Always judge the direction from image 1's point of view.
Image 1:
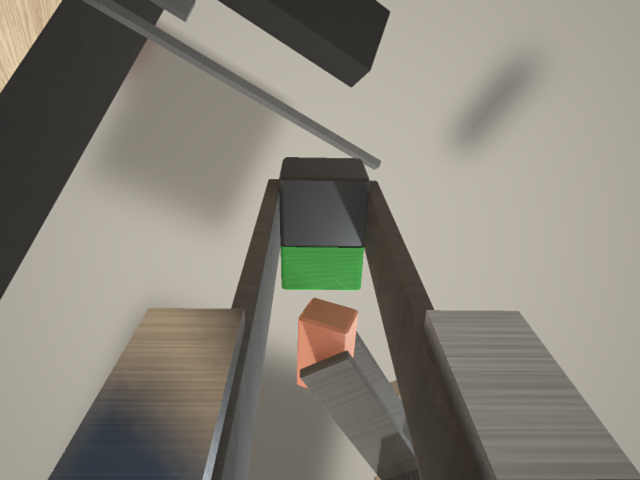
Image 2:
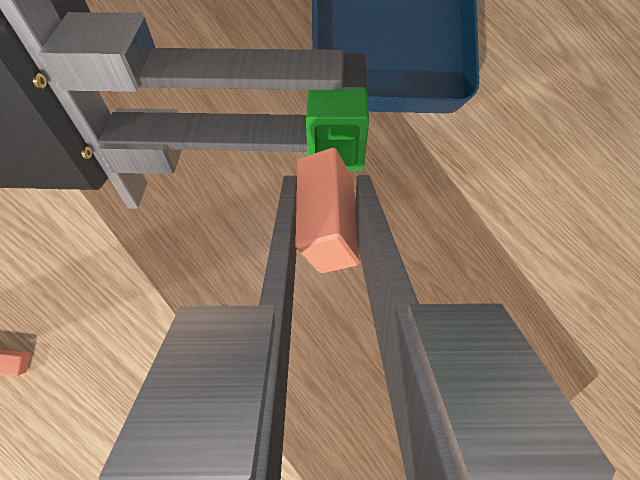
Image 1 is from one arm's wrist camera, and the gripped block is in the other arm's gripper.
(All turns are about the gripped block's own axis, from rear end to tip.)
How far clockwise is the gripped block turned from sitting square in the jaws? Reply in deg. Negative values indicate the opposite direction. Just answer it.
25
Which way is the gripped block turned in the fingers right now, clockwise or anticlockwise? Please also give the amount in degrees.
clockwise, 25°
